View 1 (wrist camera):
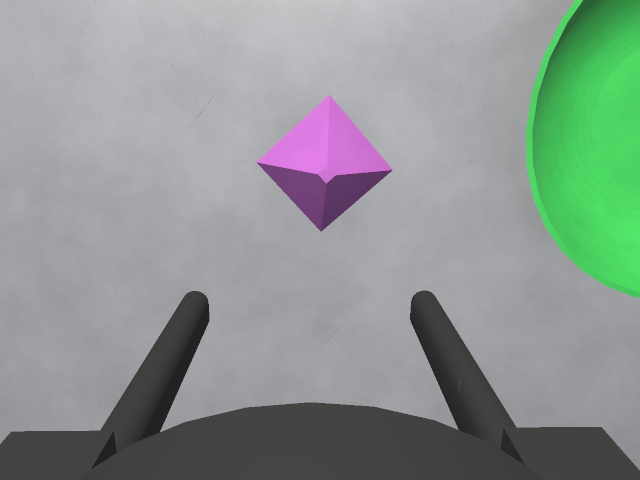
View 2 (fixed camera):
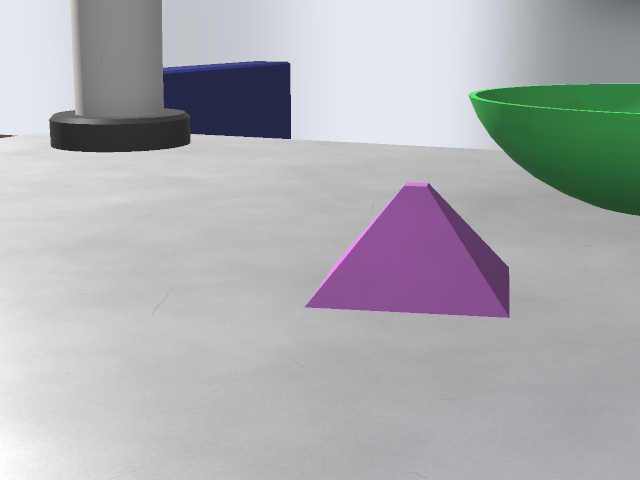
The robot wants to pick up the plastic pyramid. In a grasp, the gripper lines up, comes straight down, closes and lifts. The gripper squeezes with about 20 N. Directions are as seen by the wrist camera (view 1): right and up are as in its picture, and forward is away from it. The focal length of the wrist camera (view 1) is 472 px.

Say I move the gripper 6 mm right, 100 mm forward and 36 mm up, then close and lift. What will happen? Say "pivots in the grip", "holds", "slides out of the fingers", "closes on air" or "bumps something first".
slides out of the fingers
